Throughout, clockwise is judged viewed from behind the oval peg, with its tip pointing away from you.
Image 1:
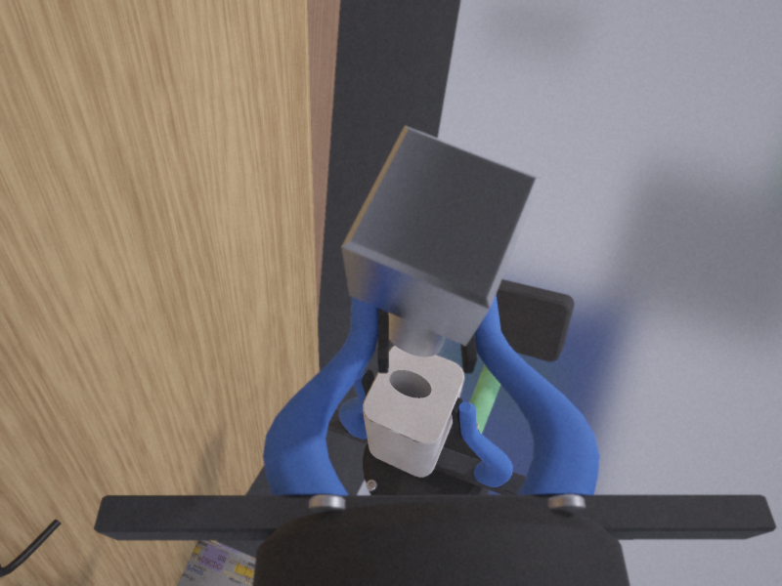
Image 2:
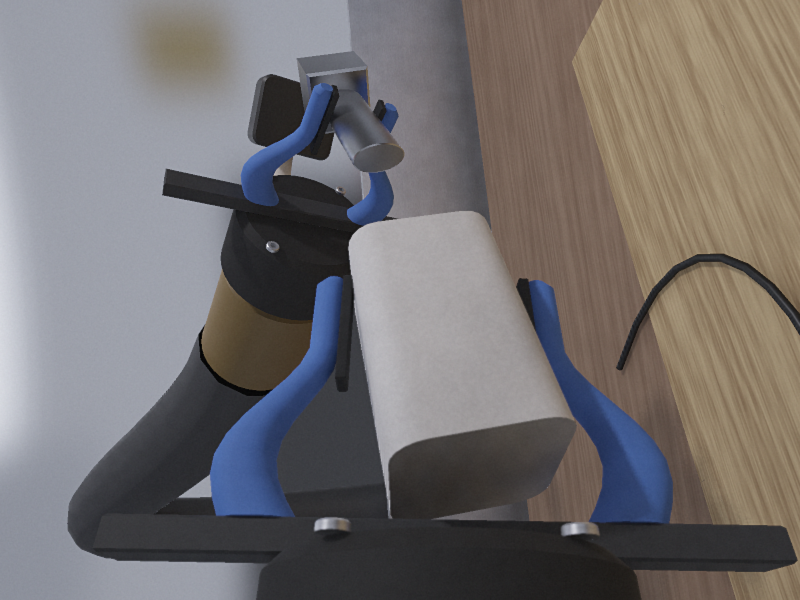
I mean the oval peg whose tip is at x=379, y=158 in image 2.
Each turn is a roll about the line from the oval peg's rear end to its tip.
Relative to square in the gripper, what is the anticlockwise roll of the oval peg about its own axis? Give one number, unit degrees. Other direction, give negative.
-24
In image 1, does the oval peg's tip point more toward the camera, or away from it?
away
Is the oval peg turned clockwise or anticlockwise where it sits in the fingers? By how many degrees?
24° clockwise
